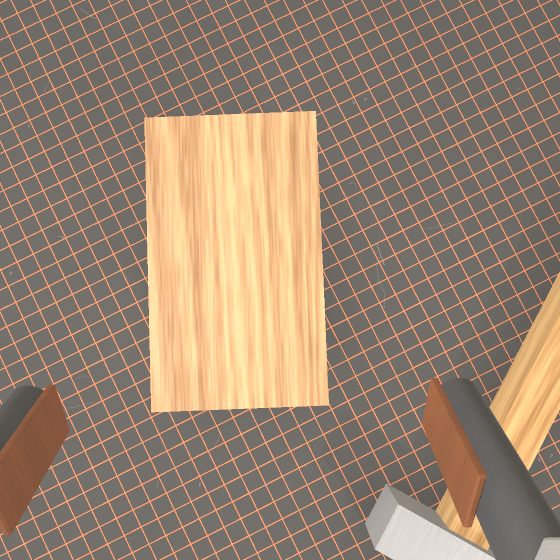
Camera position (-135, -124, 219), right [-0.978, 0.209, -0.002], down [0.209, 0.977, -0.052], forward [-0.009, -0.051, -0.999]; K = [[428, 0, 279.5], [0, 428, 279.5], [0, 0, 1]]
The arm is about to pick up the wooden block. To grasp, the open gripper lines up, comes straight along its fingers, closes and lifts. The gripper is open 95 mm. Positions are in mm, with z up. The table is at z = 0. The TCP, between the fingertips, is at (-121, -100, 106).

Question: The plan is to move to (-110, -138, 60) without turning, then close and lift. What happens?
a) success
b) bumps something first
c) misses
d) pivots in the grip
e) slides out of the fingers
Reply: a
